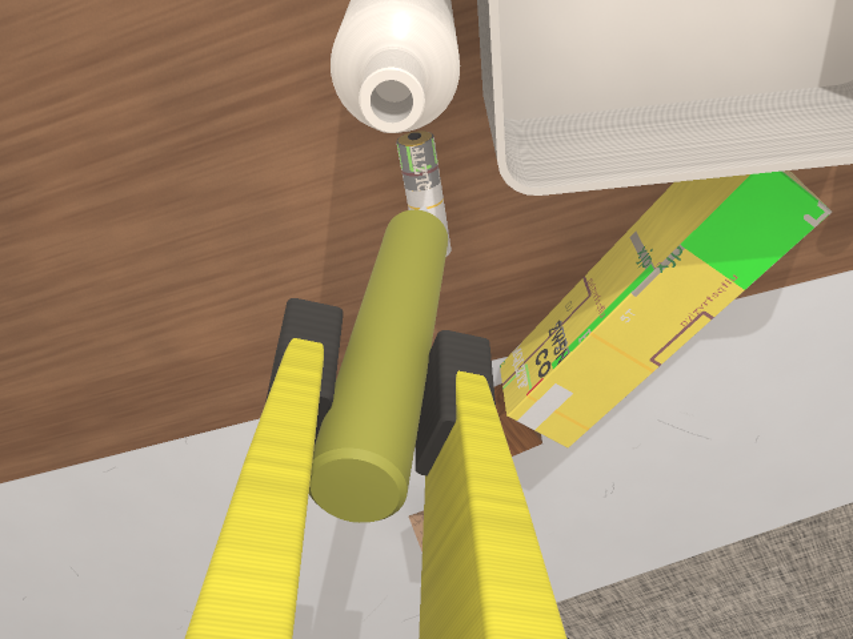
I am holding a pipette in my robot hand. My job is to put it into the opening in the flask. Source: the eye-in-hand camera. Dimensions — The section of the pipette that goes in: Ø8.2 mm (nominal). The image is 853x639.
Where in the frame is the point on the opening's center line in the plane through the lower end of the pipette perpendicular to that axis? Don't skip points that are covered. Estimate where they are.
(390, 113)

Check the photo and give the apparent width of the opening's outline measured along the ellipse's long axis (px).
43 px

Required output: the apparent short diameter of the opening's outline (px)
42 px

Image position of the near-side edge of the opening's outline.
(392, 80)

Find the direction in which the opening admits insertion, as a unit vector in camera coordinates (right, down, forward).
[0.00, -0.58, 0.82]

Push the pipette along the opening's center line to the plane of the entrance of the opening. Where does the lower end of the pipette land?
(423, 195)

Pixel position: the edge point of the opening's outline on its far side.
(391, 122)

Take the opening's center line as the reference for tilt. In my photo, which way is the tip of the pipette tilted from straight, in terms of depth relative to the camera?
Away from the camera

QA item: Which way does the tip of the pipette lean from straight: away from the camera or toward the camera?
The tip leans 2° away from the camera.

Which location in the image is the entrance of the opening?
(391, 101)

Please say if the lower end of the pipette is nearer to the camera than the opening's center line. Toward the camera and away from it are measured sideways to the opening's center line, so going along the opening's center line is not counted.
no

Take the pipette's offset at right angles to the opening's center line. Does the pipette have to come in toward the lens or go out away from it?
in

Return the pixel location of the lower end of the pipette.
(423, 209)

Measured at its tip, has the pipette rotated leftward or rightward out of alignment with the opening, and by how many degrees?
Rightward, 6°

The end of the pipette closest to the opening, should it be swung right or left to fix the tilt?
It should be swung left.

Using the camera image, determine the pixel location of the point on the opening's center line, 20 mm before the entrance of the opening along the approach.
(388, 131)

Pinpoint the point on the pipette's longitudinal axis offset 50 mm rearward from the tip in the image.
(397, 317)

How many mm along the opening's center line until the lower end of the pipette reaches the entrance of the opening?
8 mm
